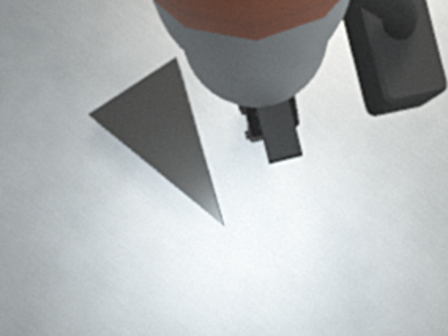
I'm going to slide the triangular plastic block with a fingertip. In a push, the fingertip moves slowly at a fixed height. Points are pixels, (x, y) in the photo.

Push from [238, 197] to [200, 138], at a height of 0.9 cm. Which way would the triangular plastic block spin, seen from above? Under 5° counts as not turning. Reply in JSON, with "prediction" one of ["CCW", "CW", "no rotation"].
{"prediction": "no rotation"}
